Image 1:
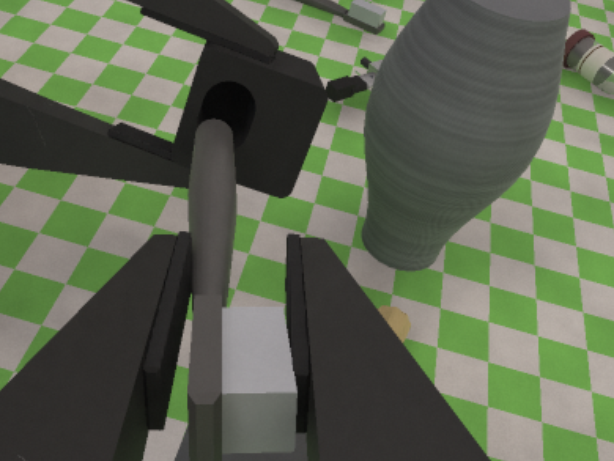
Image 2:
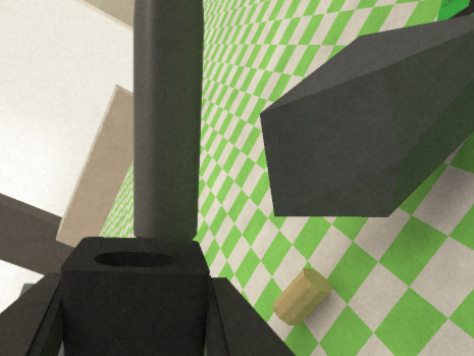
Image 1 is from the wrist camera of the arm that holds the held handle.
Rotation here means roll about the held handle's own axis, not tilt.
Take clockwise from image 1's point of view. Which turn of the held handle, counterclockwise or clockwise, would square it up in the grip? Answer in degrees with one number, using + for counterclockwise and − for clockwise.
0
